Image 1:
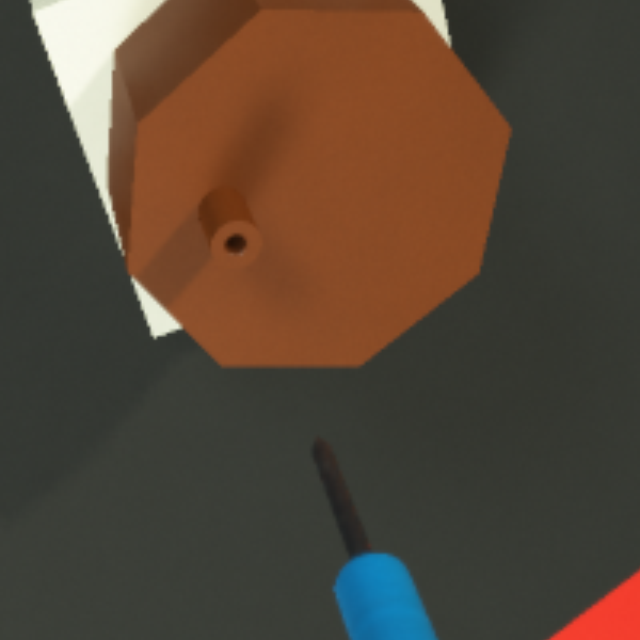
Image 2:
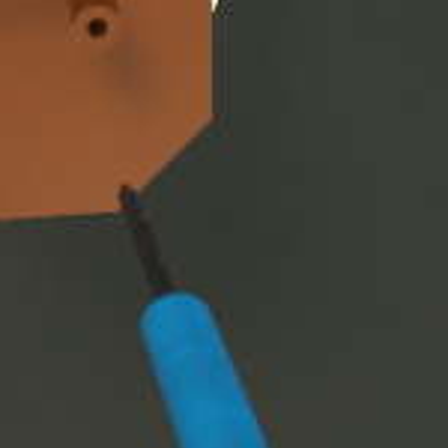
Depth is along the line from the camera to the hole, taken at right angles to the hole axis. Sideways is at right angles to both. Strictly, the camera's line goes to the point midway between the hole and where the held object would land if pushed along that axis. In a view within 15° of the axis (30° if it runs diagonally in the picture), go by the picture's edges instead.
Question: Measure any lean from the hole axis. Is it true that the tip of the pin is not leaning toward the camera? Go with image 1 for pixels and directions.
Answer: Yes

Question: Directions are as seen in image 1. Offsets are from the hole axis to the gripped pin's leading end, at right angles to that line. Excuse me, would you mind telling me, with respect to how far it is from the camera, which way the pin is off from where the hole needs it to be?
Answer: Too near the camera
